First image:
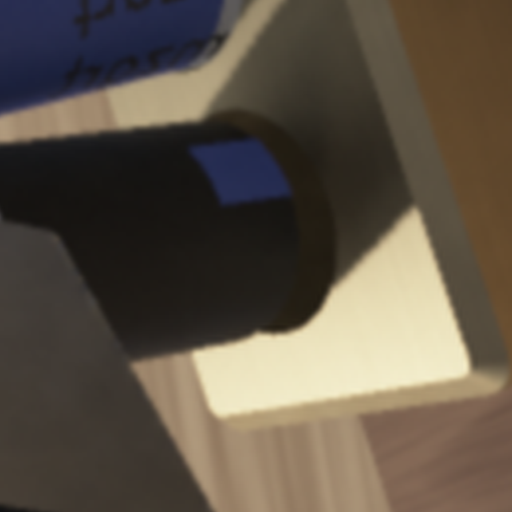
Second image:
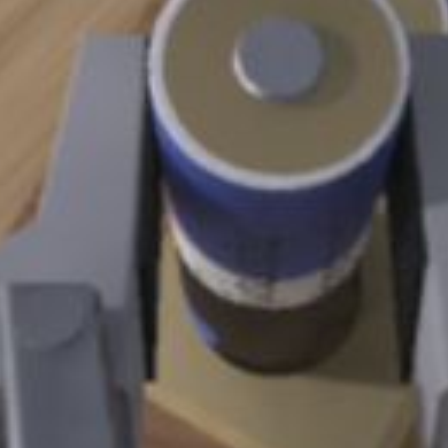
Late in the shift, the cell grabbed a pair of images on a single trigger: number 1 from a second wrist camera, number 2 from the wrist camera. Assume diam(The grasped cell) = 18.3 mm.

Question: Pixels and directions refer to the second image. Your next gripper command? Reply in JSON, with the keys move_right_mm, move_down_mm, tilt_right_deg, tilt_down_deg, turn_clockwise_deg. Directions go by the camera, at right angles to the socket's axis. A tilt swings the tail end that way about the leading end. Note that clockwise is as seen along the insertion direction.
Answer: {"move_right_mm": 0.6, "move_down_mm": 0.5, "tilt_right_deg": -9, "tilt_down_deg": 2, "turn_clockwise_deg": 0}
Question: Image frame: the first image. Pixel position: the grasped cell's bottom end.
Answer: [214, 231]
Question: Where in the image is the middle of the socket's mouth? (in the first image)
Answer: [250, 223]
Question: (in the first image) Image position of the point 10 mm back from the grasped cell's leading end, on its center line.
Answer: [118, 246]
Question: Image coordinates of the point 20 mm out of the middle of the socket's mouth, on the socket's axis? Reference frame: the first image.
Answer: [46, 283]
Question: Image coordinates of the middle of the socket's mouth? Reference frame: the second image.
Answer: [276, 291]
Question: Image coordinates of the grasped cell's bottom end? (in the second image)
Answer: [266, 280]
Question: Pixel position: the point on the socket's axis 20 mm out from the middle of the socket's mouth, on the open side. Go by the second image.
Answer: [248, 250]
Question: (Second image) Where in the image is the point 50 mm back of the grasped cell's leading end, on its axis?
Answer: [275, 131]
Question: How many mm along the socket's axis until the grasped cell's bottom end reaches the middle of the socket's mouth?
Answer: 3 mm
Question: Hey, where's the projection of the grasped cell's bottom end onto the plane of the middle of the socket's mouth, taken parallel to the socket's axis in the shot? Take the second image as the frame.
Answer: [270, 286]
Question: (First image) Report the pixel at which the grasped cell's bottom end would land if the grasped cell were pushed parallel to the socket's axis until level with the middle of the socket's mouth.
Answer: [243, 223]
